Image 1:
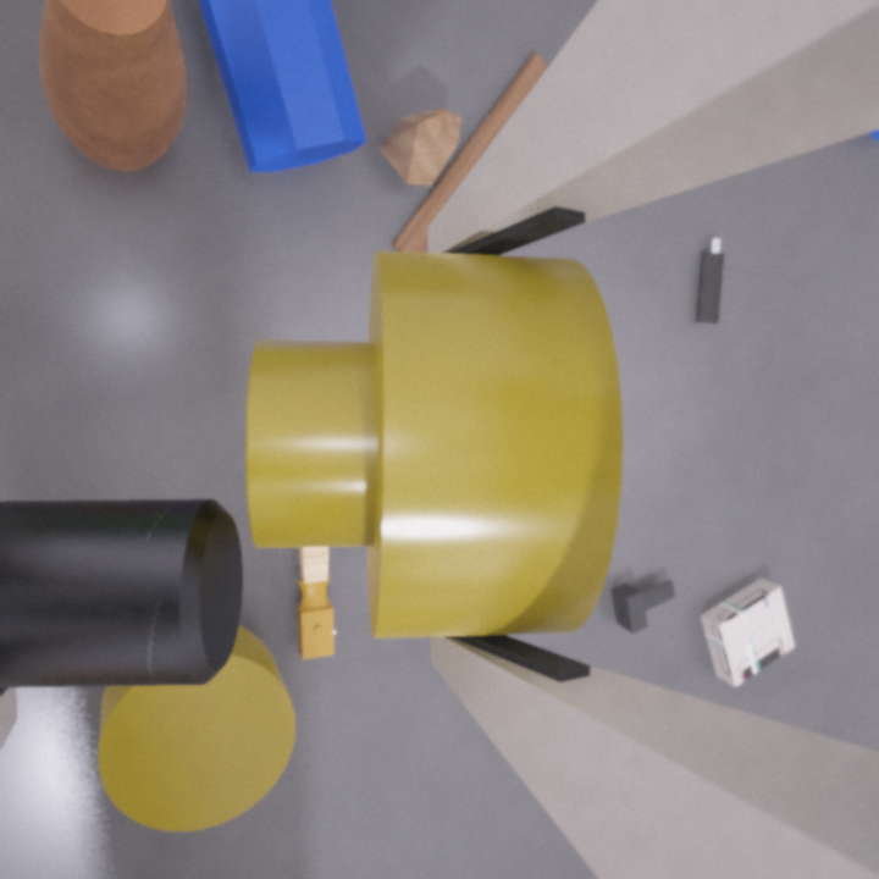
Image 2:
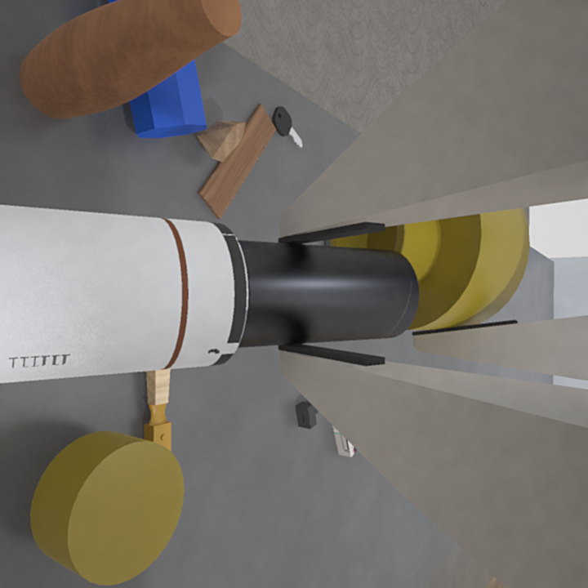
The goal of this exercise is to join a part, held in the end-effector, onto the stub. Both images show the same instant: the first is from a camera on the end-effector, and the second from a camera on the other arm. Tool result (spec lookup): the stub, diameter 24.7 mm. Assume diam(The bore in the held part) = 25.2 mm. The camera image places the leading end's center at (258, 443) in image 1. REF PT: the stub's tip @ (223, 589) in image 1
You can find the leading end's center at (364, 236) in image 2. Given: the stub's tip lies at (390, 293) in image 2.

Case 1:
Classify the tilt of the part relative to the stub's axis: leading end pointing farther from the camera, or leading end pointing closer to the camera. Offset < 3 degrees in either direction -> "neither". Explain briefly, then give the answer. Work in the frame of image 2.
Leading end at (364, 236)
30 mm back along its center line: (424, 245)
If it were straight, that would be at (432, 242)
The difference has a component of 7.4 px farther from the camera
At about 2.22 px/mm, that's 7.4 / 2.22 = 3.3 mm
Its rear end leans asin(3.3 / 30) = 6° that way, so its leading end points closer to the camera
So: Closer
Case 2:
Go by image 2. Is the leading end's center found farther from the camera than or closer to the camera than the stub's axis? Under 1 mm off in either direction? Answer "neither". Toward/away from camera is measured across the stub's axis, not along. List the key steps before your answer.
Image 2: leading end at (364, 236), stub at (390, 293)
Image 1: leading end at (258, 443), stub at (223, 589)
Let g be the gap along the axis, d the offset away from image 2's camera, and s the offset downward in image 2
s ≈ -16.5 mm
In image 2 it looks -7.9 mm out along the axis: 0.73 g - 0.69 d - 0.06 s = -7.9
In image 1 it looks 4.1 mm out along the axis: 0.96 g + 0.24 d + 0.11 s = 4.1
Solving: g = 2.3 mm, d = 15.3 mm
So: Farther
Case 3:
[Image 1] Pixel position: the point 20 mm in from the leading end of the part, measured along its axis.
(390, 444)
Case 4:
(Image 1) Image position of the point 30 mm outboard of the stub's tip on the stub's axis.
(443, 586)
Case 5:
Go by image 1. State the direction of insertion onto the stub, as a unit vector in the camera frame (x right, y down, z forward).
[-1.00, 0.01, -0.01]
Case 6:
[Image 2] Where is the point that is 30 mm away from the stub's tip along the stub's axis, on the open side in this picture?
(461, 293)
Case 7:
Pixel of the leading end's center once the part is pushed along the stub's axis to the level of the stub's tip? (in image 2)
(358, 236)
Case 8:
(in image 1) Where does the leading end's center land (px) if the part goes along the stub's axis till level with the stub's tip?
(242, 443)
